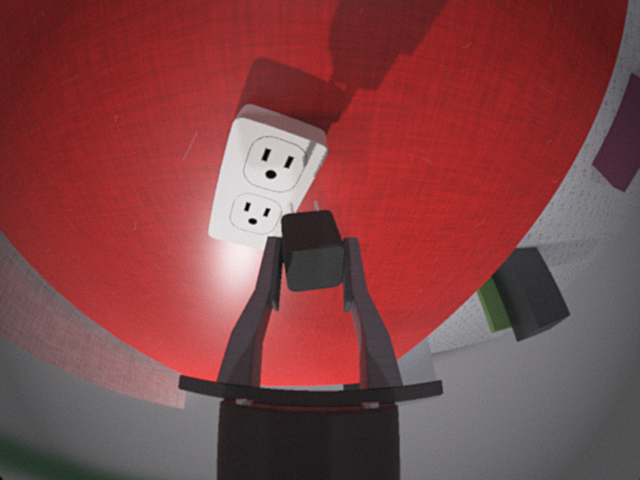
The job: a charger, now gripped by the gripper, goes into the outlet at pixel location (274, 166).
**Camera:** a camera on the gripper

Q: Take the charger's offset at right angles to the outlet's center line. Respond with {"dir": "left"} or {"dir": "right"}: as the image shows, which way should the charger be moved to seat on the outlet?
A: {"dir": "left"}

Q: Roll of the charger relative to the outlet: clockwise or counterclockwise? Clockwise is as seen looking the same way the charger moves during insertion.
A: counterclockwise

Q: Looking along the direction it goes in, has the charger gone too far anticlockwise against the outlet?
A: Yes

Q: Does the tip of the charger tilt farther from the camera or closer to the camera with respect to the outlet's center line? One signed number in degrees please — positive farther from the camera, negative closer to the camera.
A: 11.2

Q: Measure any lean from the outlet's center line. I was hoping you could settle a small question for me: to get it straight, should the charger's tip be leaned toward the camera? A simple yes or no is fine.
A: Yes

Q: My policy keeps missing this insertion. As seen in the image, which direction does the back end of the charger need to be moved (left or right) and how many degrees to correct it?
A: Left, 4.8 degrees

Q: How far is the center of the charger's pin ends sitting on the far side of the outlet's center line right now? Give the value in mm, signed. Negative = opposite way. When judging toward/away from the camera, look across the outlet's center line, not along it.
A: 21

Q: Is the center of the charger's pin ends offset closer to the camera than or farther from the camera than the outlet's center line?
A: farther
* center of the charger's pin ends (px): (303, 214)
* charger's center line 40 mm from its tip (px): (314, 265)
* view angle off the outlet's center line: 32.9°
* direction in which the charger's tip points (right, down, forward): [-0.16, -0.61, 0.78]
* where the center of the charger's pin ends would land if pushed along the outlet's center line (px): (303, 197)
